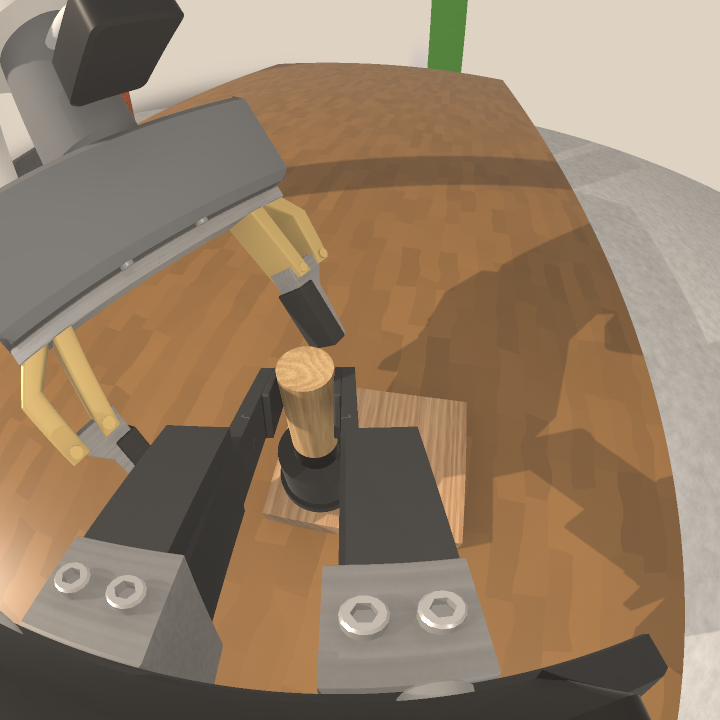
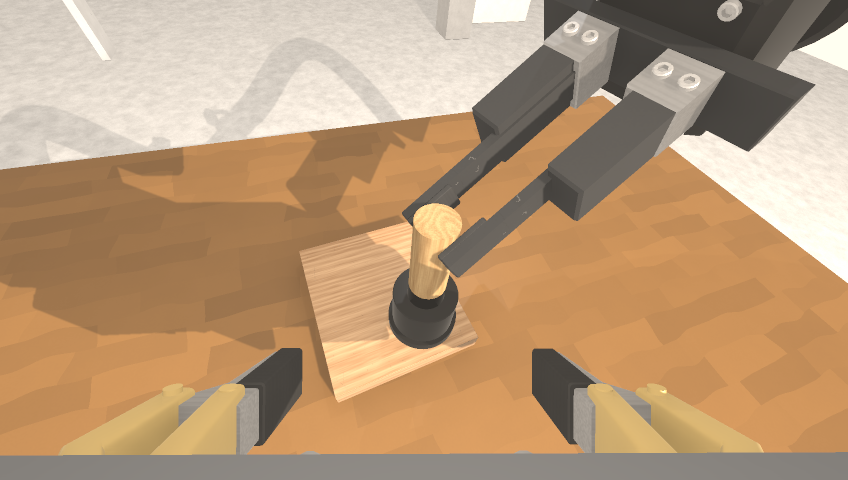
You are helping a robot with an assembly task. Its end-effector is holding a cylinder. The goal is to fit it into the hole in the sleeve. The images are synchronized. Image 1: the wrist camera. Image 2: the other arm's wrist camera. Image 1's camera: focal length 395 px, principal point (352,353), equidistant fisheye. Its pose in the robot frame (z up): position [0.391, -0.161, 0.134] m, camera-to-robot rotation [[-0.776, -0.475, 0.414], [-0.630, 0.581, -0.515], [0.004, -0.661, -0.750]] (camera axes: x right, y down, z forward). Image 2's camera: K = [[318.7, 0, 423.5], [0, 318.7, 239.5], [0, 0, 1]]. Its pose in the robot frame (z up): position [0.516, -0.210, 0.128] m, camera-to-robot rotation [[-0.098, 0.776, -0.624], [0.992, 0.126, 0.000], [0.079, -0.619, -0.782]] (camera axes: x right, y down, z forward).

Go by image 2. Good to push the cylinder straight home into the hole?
Yes. It's lined up and straight, so guide it straight in.
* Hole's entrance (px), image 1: (316,448)
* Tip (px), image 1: (314,437)
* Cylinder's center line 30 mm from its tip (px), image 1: (307,387)
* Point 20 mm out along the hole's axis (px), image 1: (312,420)
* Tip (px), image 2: (427,282)
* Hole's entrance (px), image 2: (425,292)
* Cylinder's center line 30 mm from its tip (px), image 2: (434,238)
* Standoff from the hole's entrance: 8.6 mm
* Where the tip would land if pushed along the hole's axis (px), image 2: (425,292)
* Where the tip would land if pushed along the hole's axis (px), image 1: (316,448)
